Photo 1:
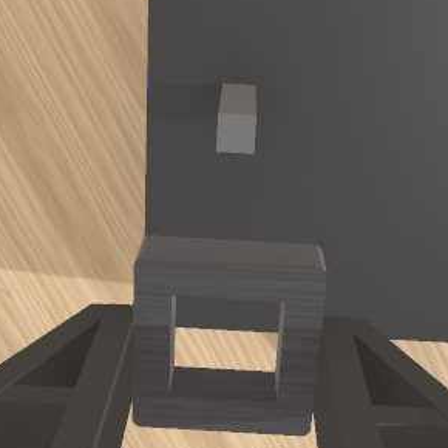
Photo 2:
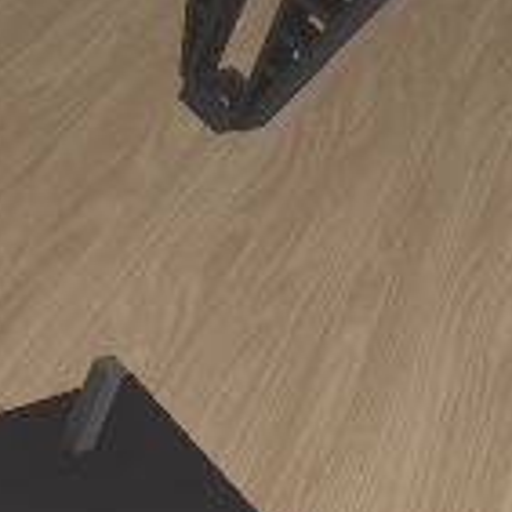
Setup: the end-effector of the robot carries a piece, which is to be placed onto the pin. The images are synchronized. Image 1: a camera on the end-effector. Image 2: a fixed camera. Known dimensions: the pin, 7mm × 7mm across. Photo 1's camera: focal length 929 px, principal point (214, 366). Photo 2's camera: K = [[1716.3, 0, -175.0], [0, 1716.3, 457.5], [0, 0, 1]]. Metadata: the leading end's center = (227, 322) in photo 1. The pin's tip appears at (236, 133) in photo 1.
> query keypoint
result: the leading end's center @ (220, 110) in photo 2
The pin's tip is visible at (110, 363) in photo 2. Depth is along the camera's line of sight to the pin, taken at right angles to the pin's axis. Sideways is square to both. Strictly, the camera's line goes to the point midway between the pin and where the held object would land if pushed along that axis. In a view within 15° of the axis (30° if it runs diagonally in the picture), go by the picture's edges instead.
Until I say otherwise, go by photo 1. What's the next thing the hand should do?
It's lined up and straight, so push it straight on.
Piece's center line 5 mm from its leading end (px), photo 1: (226, 344)
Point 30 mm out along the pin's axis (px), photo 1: (233, 174)
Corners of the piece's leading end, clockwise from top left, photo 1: (141, 233), (322, 244), (306, 404), (139, 394)
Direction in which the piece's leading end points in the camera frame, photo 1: [0.03, -0.43, 0.90]
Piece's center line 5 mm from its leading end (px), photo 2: (227, 94)
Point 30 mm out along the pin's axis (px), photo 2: (142, 286)
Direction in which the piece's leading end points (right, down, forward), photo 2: [-0.19, 0.68, 0.71]
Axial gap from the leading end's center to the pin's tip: 0.0896 m
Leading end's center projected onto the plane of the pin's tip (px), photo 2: (112, 363)
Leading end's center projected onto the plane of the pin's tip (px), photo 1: (237, 129)
